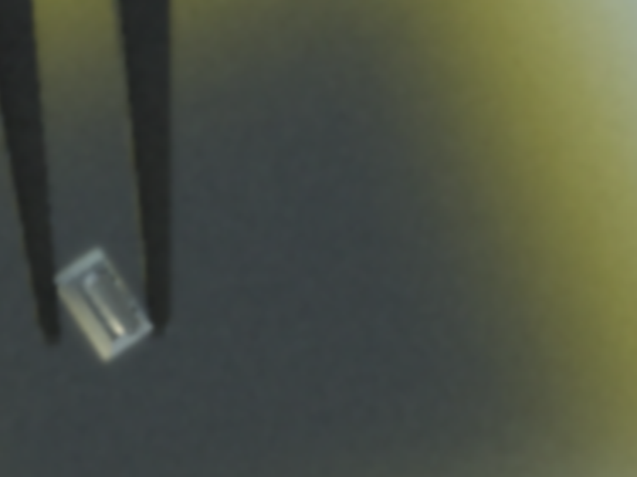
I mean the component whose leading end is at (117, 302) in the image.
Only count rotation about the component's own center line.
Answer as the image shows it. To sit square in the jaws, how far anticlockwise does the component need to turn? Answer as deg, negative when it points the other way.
-31
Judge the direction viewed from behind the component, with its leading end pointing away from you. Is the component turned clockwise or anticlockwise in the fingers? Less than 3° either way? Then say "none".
clockwise
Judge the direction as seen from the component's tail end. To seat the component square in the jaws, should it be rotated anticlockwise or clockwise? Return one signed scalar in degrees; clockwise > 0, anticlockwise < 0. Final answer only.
-31
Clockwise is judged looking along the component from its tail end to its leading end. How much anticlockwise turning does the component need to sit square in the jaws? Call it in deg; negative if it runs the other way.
31
